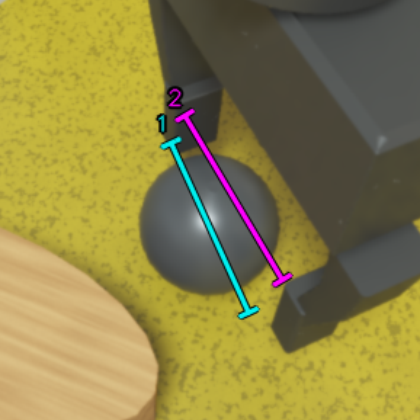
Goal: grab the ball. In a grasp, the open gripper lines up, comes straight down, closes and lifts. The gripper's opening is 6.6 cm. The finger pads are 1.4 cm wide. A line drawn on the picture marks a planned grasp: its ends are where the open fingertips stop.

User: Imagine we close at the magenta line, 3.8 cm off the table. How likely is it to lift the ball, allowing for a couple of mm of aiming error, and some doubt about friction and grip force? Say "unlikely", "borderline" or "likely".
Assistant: unlikely
